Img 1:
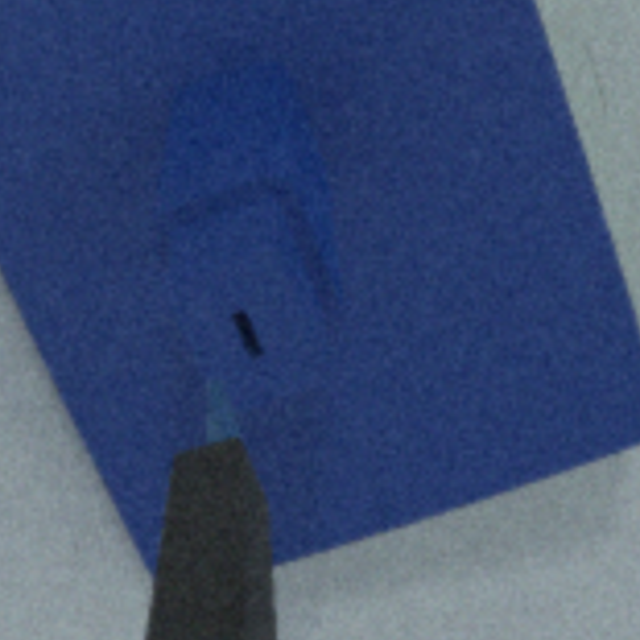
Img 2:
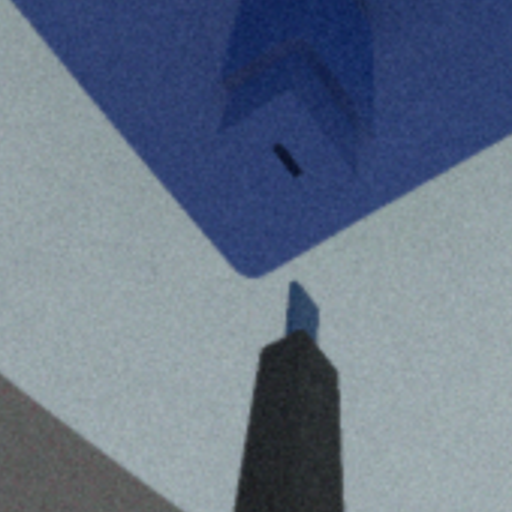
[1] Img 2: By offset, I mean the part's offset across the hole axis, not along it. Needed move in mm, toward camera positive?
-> 4.5 mm

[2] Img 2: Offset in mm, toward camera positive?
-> -4.5 mm

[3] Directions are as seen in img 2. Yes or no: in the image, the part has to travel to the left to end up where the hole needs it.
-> Yes
